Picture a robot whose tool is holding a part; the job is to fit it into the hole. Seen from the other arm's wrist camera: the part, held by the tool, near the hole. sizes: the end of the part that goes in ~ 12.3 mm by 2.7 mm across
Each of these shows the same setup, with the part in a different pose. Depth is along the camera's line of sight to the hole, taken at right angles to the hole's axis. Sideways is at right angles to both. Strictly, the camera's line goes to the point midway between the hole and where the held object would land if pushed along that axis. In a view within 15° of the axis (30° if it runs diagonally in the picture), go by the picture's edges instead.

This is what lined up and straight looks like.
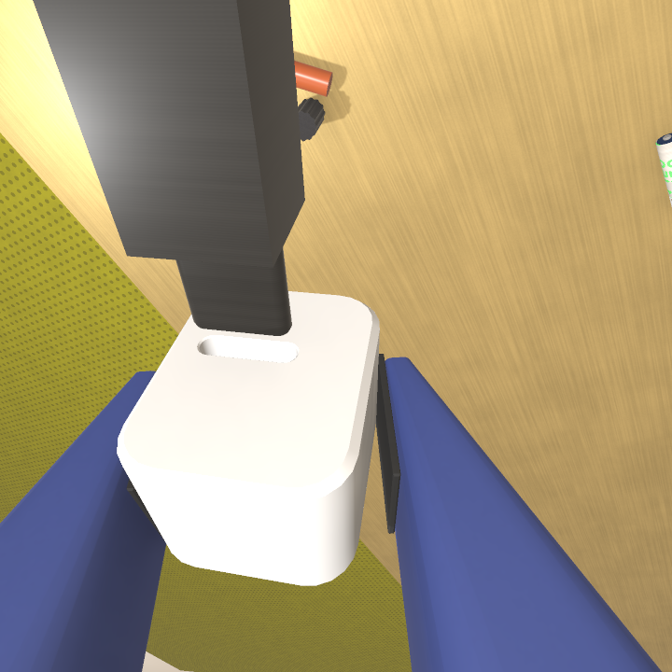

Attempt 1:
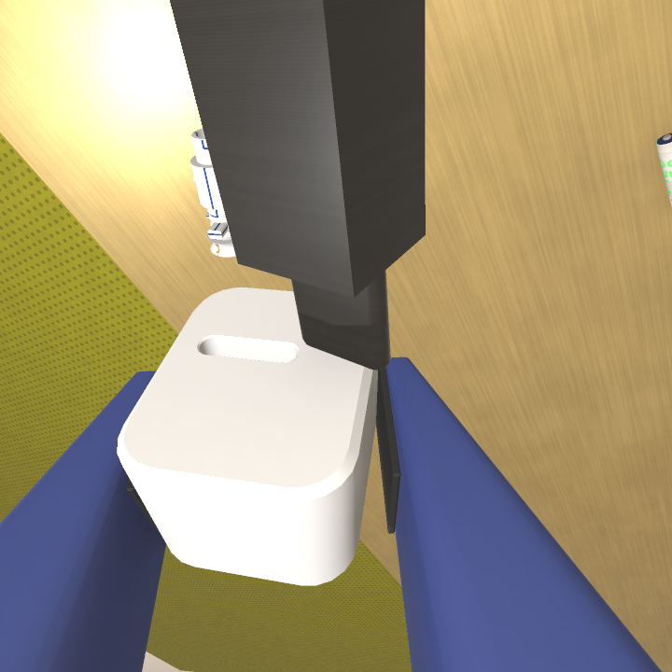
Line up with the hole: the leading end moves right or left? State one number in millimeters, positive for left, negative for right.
11.8
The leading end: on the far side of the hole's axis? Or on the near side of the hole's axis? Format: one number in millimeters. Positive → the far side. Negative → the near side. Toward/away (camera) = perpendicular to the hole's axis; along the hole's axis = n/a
-4.4
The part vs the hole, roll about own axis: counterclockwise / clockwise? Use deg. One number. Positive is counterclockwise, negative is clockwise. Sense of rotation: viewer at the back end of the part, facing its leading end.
-25
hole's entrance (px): (247, 348)
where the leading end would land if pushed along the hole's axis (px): (345, 361)

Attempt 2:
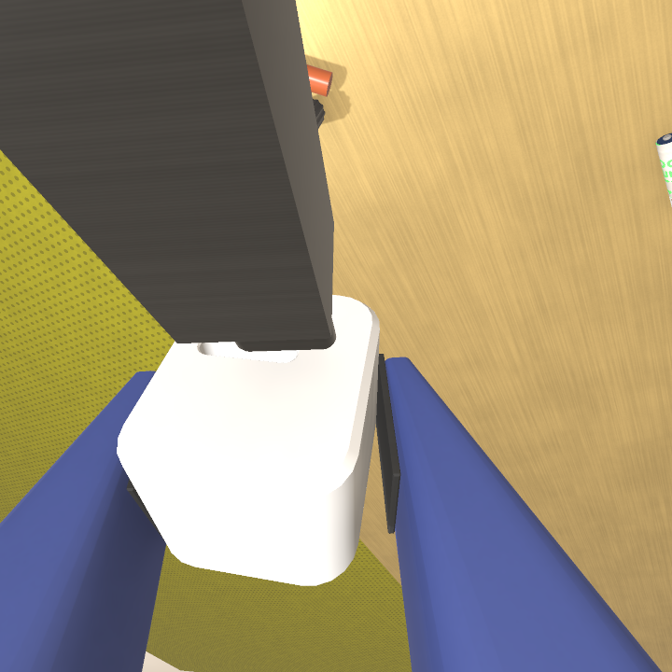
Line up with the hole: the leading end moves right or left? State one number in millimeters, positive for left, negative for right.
4.9
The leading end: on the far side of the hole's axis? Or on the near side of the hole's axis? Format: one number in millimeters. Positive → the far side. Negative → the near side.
-2.1
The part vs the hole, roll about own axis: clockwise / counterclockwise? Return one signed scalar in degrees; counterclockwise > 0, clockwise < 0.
8
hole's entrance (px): (247, 348)
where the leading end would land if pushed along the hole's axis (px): (288, 353)

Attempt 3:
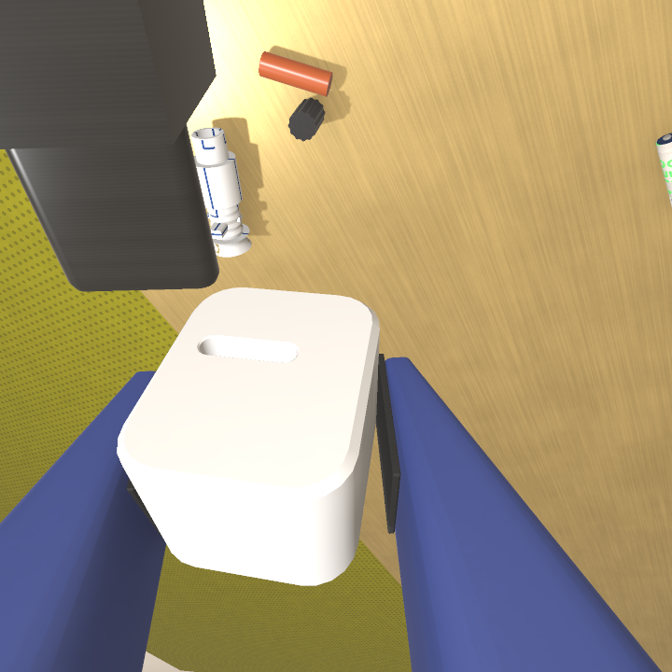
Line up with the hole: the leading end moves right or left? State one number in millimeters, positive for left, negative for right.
-7.8
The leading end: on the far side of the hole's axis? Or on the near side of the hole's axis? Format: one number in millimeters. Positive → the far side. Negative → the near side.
-10.0
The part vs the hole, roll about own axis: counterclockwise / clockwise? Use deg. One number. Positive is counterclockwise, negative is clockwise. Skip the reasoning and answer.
10
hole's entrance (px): (247, 348)
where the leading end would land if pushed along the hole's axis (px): (197, 426)

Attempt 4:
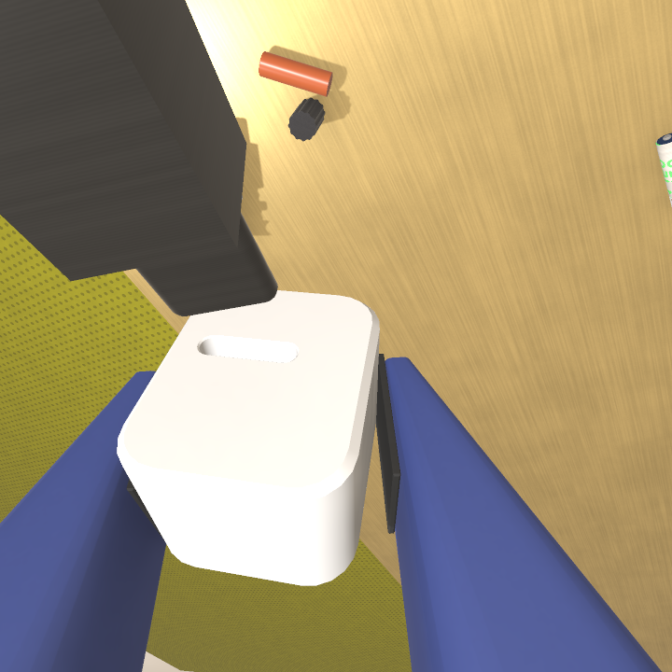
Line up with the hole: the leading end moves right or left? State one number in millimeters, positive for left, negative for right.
-1.3
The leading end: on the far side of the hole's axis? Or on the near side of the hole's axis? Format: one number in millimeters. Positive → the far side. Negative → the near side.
-2.3
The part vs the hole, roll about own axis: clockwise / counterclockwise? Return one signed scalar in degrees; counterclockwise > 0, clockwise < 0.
11
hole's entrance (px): (247, 348)
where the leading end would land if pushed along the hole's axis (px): (240, 363)

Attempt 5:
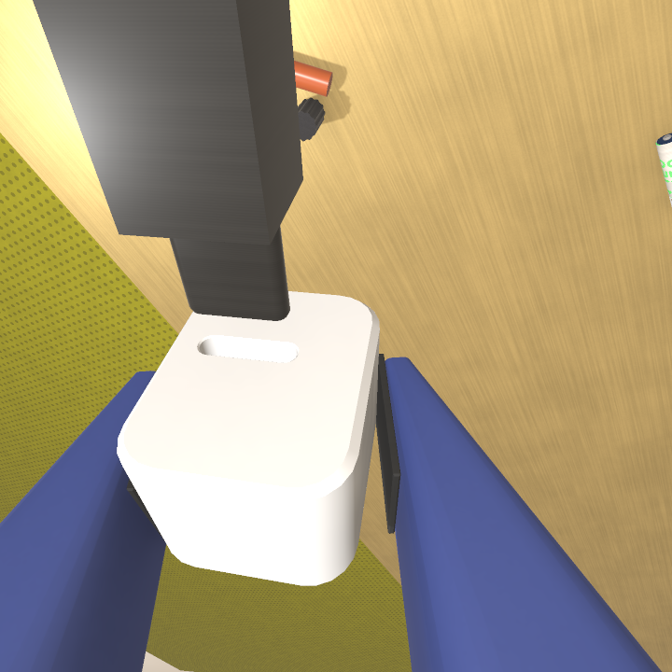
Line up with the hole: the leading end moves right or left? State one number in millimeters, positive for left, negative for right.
0.0
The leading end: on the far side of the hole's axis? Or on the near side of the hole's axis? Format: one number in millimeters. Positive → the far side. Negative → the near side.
0.0
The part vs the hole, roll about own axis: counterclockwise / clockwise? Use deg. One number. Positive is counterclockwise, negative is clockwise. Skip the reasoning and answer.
0
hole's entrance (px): (247, 348)
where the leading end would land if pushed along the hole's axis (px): (247, 348)

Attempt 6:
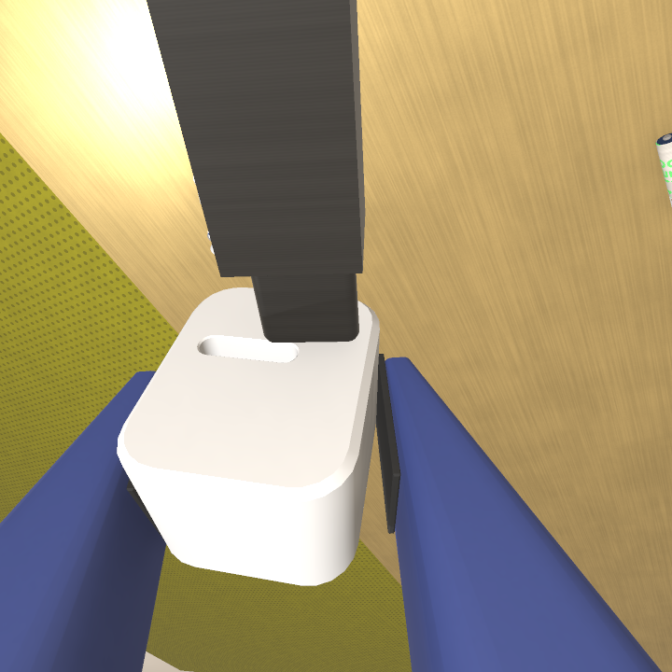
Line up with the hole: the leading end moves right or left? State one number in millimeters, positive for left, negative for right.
8.3
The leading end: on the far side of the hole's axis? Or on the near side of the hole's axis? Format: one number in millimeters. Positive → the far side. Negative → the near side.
0.2
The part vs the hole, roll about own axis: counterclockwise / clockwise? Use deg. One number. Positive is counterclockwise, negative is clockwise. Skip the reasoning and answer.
6
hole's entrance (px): (247, 348)
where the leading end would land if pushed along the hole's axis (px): (312, 338)
